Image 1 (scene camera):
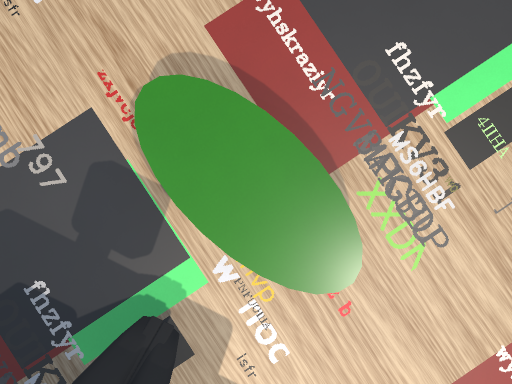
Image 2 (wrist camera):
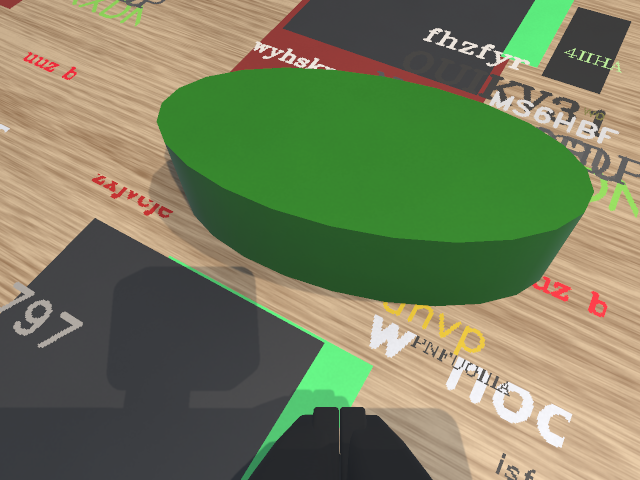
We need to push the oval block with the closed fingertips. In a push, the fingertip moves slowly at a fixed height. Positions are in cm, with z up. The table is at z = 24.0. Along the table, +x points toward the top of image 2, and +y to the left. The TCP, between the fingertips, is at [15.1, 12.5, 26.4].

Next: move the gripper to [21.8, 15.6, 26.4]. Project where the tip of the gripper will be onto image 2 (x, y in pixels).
[223, 177]

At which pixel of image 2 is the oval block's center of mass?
[358, 183]

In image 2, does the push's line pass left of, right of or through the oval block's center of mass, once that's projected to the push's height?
Left of it

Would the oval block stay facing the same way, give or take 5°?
No

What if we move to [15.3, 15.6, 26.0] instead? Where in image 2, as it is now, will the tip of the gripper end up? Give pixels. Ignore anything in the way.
[196, 416]
